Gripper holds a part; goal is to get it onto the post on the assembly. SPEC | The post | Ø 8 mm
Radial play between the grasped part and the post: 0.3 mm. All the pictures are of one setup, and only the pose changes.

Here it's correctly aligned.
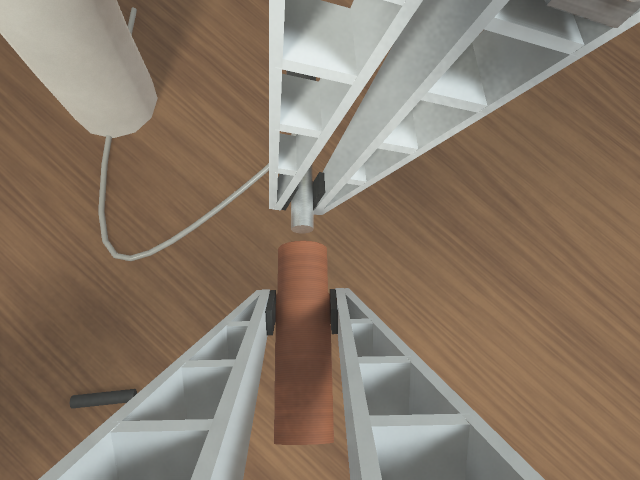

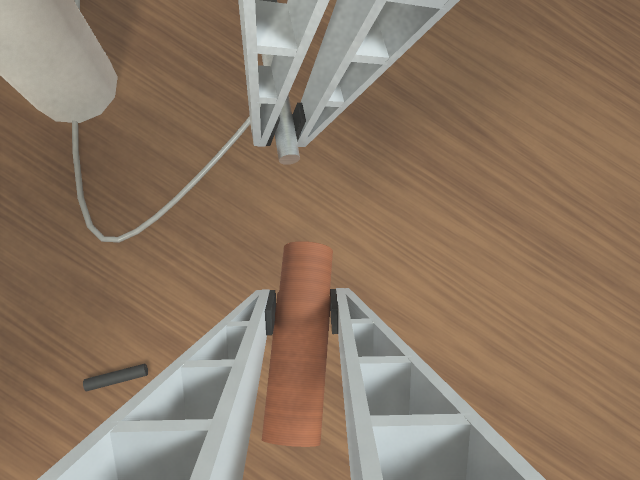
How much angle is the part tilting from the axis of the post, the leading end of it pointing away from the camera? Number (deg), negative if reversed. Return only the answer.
0

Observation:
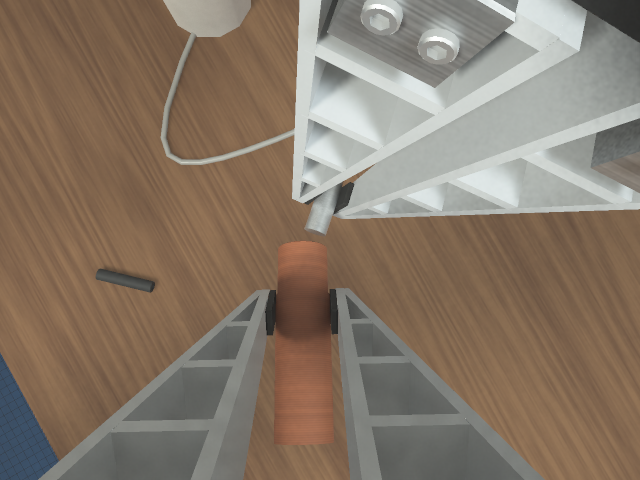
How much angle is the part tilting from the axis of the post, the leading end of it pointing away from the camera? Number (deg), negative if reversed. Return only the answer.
12

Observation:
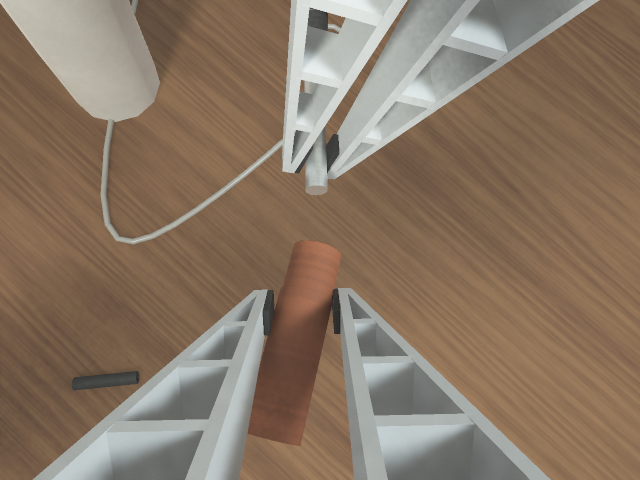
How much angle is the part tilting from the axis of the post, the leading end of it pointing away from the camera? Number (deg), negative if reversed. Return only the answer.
2

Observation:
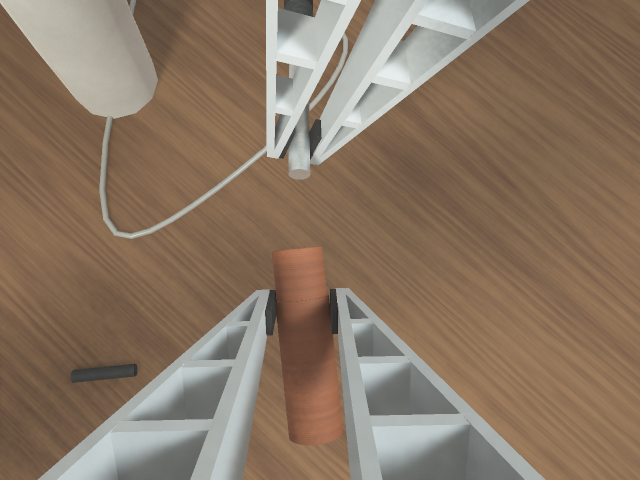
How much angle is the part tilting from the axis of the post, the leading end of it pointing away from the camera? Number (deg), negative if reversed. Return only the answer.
-20

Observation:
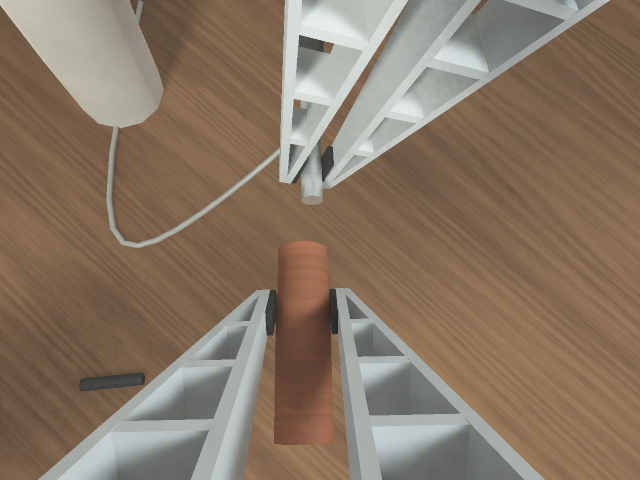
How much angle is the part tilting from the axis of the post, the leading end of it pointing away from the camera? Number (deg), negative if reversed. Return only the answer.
0

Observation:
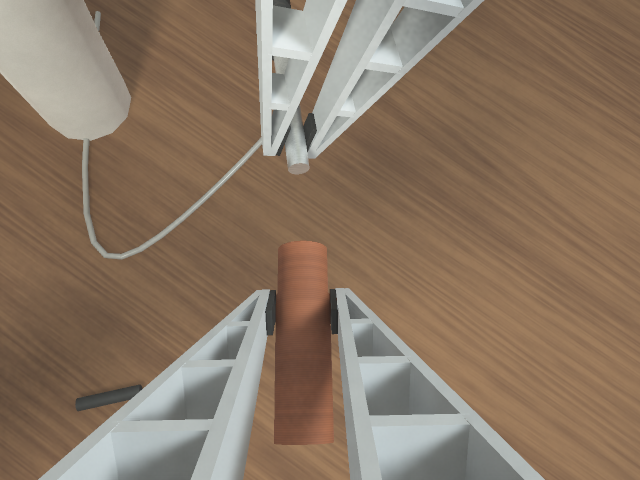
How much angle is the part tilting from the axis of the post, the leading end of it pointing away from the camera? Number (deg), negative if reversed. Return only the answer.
-1

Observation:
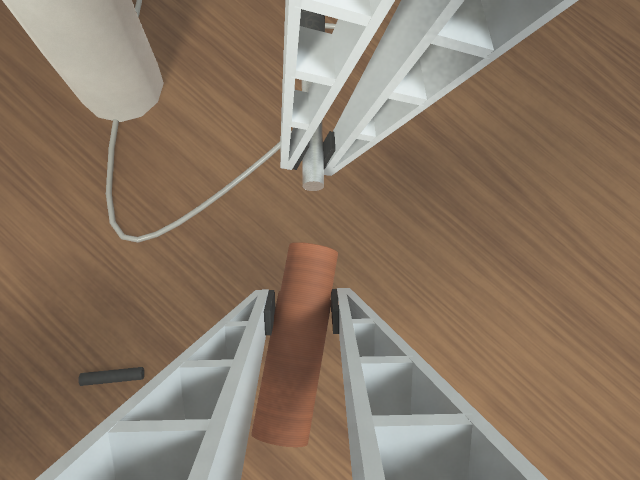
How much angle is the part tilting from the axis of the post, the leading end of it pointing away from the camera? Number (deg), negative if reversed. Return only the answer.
-9
